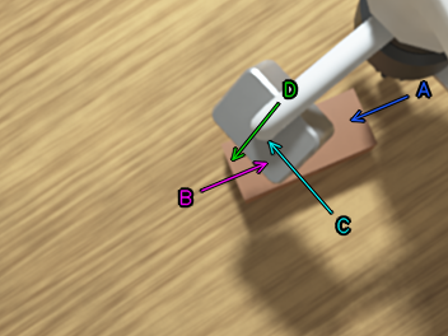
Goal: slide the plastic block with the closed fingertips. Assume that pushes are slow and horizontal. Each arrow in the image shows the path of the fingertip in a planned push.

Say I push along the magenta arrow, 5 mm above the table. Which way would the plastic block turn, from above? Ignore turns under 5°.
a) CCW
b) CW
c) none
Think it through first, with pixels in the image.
The push goes from (201, 190) to (265, 163).
In the image, it goes mostly right.
The center of mass is at (298, 147).
The push's line passes through the center of mass.
Pushing right, through the center of mass, slides it with almost no turn.
Answer: c
